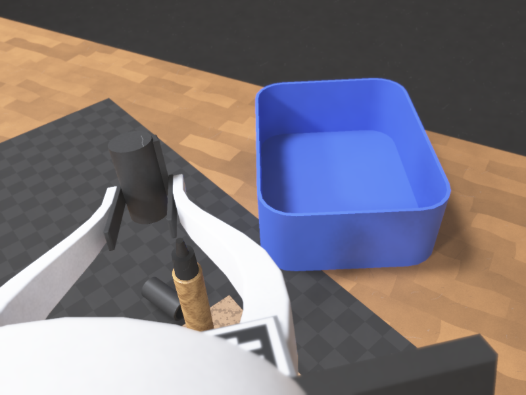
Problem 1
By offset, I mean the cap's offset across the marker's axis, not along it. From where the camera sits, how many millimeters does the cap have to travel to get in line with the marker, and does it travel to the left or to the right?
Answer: 8.6 mm, to the right
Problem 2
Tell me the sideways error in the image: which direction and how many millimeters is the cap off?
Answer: Left, 8.6 mm
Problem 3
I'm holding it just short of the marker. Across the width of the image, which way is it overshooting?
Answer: To the left.
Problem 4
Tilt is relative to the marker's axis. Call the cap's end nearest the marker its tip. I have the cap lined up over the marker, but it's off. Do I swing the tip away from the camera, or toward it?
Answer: Away from the camera.
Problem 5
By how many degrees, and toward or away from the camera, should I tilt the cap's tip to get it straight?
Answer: 7.8 degrees, away from the camera.
